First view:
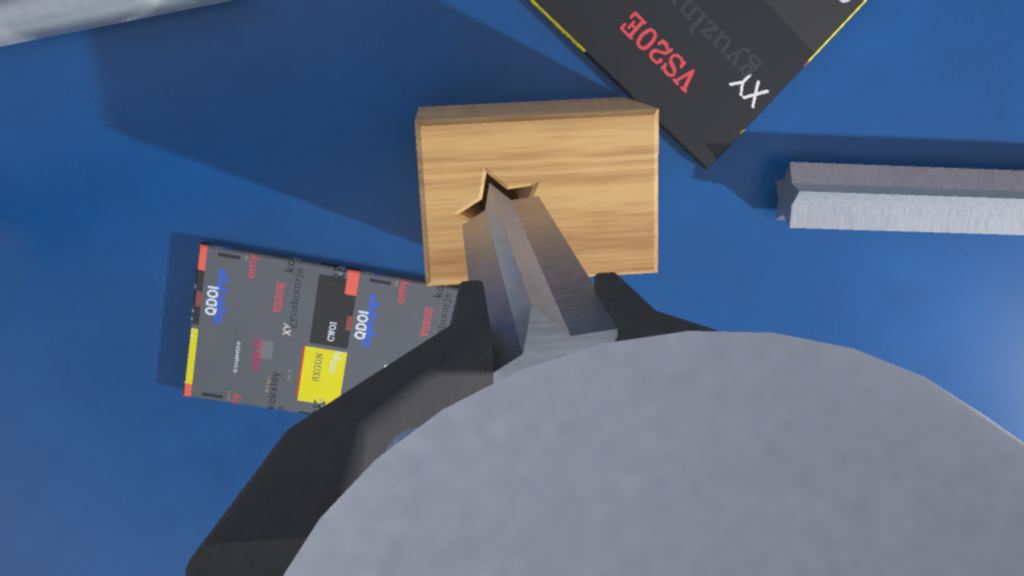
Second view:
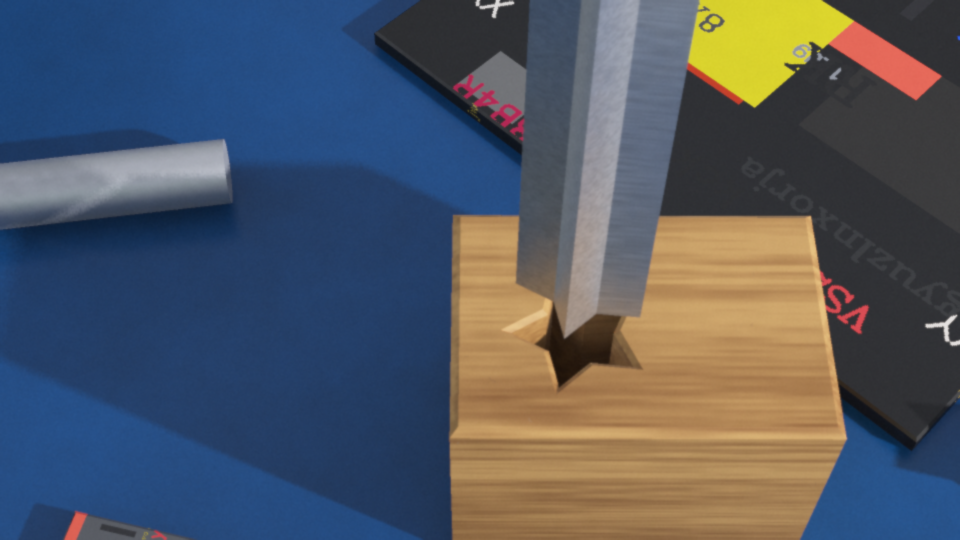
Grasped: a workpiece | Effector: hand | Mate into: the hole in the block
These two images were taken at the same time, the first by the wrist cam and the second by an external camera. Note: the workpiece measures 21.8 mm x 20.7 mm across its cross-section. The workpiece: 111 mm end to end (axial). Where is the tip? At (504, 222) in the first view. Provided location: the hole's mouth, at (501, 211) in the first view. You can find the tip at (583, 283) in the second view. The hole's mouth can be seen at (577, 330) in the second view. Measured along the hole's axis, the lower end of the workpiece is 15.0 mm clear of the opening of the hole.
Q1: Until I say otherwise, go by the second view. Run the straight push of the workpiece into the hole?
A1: Yes. It's lined up and straight, so push it straight in.
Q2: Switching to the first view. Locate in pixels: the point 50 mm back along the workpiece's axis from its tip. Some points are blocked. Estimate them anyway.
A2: (521, 270)
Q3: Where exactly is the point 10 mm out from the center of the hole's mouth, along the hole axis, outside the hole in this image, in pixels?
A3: (503, 218)
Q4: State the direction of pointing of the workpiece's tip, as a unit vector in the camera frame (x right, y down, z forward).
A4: [-0.07, -0.27, 0.96]
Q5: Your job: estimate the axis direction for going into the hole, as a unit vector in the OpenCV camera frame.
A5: [-0.07, -0.27, 0.96]
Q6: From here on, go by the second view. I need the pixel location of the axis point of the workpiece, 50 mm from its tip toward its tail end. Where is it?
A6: (607, 86)
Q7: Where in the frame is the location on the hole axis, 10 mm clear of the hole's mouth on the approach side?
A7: (581, 299)
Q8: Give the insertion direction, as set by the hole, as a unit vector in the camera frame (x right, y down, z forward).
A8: [0.00, 0.56, 0.83]
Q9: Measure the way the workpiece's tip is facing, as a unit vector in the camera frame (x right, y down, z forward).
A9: [-0.01, 0.56, 0.83]
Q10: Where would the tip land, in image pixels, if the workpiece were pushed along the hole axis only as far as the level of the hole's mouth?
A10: (577, 330)
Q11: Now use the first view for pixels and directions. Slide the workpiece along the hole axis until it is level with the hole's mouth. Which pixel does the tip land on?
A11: (501, 212)
